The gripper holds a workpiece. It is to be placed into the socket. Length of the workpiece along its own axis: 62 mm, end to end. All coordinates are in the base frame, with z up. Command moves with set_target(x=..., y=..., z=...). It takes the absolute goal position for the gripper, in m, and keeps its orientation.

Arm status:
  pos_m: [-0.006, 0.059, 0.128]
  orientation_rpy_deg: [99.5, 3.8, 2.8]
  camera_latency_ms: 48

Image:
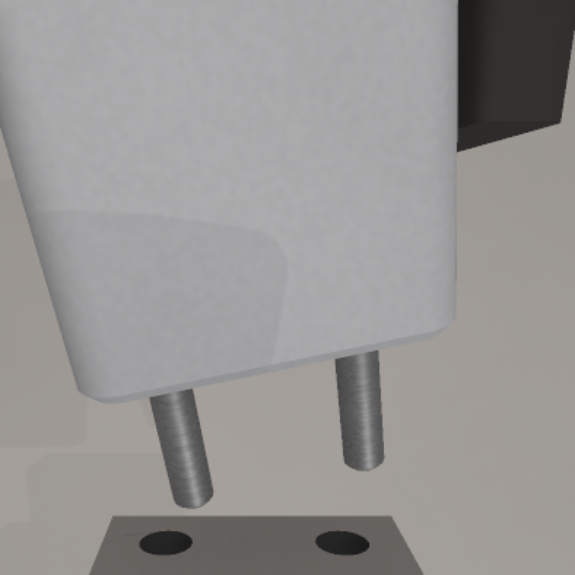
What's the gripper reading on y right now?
0.059
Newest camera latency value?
48 ms
